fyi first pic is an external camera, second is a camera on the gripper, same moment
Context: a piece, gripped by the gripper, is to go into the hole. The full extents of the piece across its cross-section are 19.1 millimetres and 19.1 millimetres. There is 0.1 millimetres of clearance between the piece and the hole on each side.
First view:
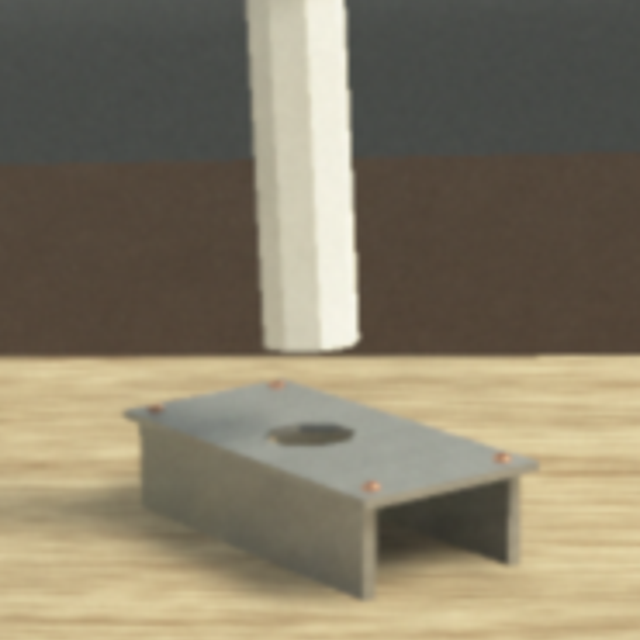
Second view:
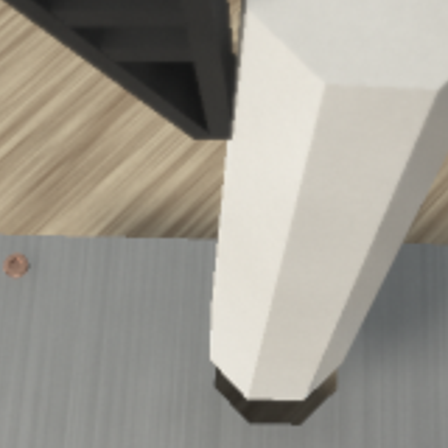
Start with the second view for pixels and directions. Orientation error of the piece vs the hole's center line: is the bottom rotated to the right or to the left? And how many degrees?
Left, 4°
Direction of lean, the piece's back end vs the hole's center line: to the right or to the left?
Right
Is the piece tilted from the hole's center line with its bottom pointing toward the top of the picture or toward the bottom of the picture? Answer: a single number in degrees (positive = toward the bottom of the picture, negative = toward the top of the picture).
-1
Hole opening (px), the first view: x=309, y=434
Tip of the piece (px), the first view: x=311, y=343
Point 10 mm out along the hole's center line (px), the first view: x=309, y=391
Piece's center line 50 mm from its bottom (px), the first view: x=300, y=113
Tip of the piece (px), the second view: x=276, y=333
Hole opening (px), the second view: x=276, y=362
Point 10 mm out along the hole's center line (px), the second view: x=276, y=346
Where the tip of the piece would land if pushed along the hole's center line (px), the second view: x=277, y=368
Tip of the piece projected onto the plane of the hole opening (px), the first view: x=312, y=433
